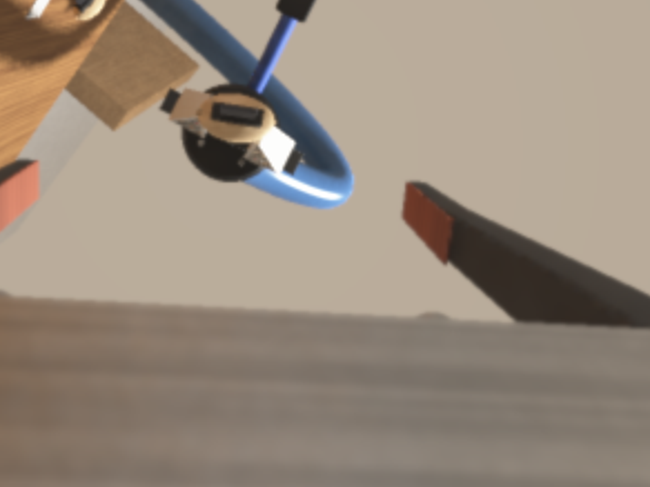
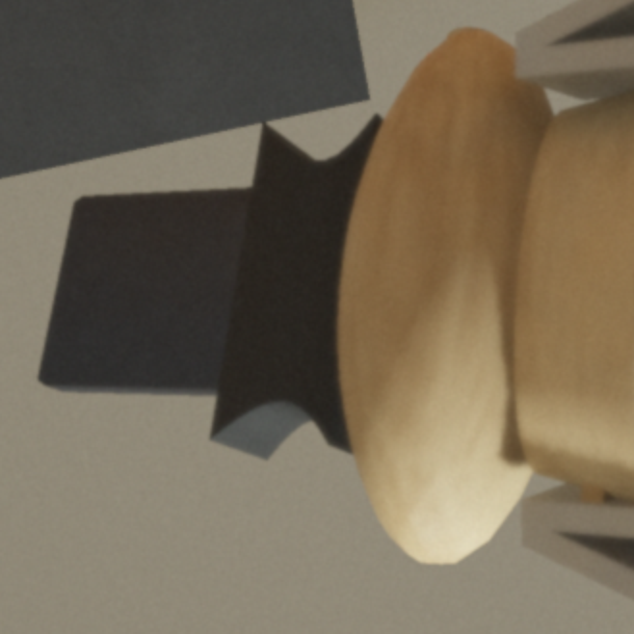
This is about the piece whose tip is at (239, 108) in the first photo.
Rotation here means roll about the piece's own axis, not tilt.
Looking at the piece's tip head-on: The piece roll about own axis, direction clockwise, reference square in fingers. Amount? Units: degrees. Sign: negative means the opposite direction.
-17

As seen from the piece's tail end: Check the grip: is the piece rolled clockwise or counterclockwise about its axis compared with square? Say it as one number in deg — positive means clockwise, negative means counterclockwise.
17

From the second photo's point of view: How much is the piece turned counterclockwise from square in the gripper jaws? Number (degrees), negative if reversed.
-17
